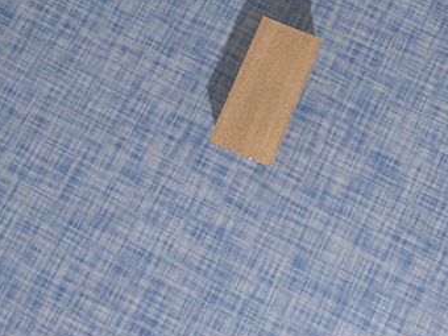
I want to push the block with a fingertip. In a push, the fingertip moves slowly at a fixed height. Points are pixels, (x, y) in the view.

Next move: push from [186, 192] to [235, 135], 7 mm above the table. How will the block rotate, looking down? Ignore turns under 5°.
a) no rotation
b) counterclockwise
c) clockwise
a
